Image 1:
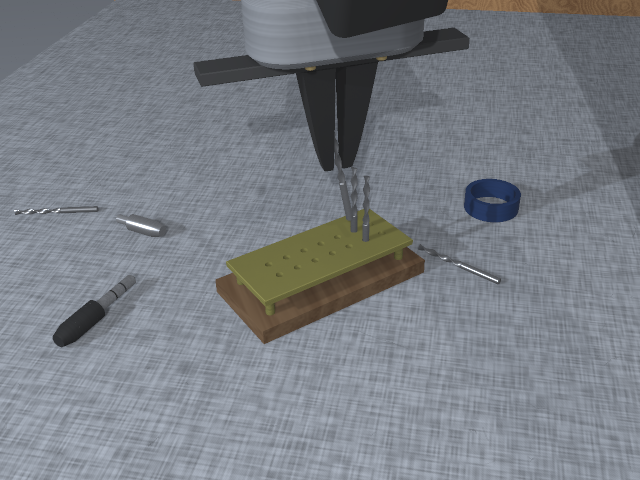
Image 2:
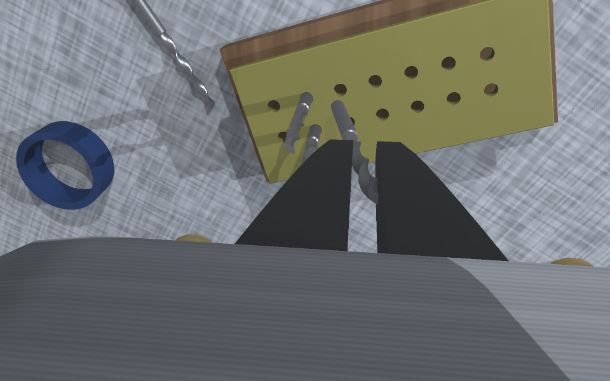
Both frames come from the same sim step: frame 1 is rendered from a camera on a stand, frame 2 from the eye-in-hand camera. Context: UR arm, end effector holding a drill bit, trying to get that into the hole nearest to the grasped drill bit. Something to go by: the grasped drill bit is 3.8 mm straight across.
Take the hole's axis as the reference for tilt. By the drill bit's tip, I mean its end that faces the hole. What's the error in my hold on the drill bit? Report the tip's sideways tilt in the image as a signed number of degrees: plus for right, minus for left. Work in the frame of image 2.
-10°
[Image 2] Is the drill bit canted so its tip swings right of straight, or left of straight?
Left
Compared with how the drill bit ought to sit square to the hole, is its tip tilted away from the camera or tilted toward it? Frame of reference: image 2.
Away from the camera
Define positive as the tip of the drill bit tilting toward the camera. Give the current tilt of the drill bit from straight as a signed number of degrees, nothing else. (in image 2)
-2
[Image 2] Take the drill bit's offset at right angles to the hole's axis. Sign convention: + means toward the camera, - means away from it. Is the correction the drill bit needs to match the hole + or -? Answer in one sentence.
The correction is -.
